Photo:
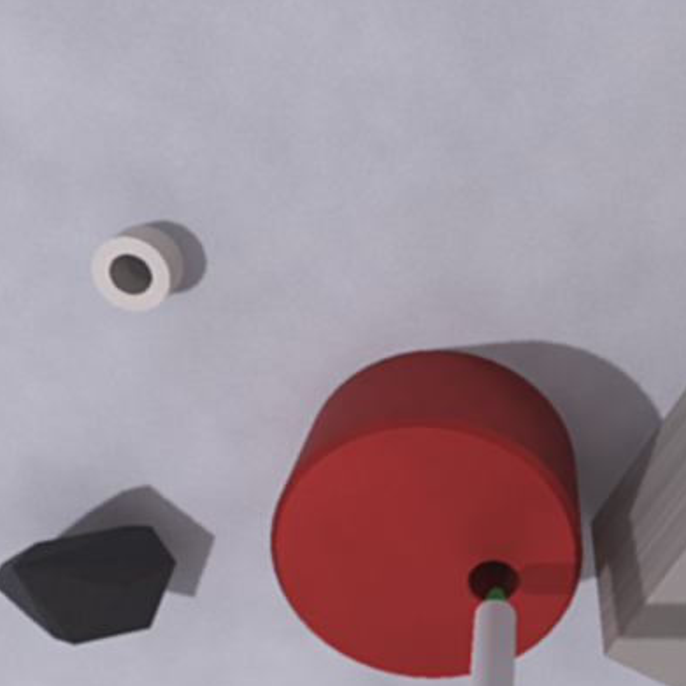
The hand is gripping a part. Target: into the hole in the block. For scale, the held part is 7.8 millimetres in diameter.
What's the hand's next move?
It's lined up and straight, so slide it straight in.
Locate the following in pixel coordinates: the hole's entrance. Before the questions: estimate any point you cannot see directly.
(493, 582)
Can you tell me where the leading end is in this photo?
(496, 585)
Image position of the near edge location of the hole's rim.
(494, 561)
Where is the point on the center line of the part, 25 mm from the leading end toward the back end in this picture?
(492, 668)
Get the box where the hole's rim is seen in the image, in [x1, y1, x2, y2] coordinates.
[468, 562, 518, 603]
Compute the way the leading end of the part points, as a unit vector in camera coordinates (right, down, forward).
[0.00, -0.42, 0.91]
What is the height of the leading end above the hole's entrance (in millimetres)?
2.0 mm
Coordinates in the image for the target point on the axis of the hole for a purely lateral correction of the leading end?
(493, 588)
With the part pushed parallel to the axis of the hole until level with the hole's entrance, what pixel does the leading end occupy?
(497, 579)
